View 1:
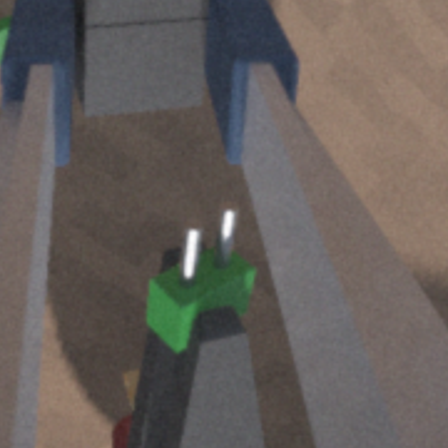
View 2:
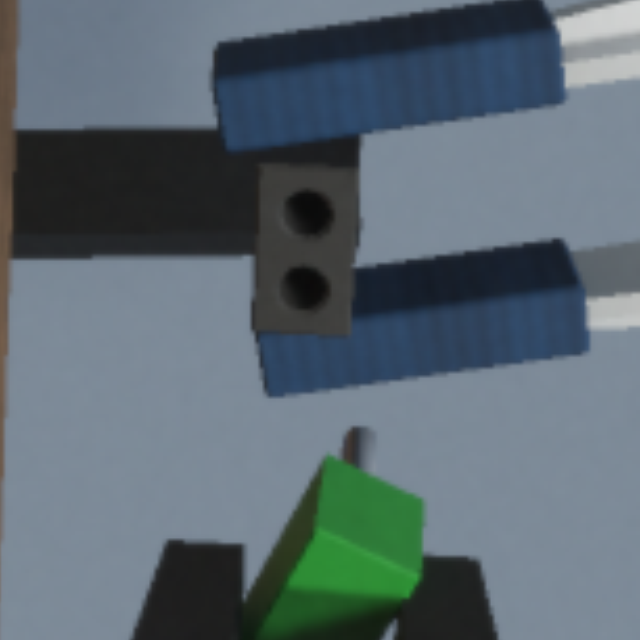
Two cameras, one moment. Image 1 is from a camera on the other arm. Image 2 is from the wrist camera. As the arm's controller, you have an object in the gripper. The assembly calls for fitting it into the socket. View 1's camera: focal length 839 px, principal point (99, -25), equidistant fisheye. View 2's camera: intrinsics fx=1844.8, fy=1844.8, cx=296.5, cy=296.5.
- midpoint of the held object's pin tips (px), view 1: (212, 215)
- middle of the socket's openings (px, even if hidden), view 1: (136, 95)
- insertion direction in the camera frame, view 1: [0.01, -0.92, -0.38]
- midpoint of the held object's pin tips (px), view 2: (340, 476)
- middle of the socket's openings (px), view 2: (304, 253)
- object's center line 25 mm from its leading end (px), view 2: (319, 628)
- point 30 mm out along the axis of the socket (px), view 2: (290, 383)
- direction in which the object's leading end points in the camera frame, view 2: [0.09, -0.38, 0.92]
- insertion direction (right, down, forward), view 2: [0.04, -0.39, 0.92]
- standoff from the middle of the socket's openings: 22.2 mm
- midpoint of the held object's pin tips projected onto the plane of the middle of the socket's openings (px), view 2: (345, 372)
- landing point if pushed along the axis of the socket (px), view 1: (223, 103)

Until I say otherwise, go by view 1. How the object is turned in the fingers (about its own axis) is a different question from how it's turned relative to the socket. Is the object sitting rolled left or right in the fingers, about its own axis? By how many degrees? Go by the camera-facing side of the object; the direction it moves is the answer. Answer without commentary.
right, 23°

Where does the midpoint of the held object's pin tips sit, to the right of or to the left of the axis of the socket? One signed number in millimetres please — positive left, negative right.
-13.6

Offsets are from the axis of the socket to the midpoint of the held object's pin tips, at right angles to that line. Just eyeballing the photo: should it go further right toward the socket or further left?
It should go further left.

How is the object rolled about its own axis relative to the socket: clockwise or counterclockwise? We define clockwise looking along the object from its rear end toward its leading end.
clockwise

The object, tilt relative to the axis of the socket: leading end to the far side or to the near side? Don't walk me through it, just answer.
near side

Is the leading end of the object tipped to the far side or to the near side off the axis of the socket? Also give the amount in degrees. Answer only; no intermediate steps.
near side, 2°

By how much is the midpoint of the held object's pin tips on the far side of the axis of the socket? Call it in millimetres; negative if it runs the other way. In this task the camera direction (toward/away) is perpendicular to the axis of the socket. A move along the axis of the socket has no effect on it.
-0.5
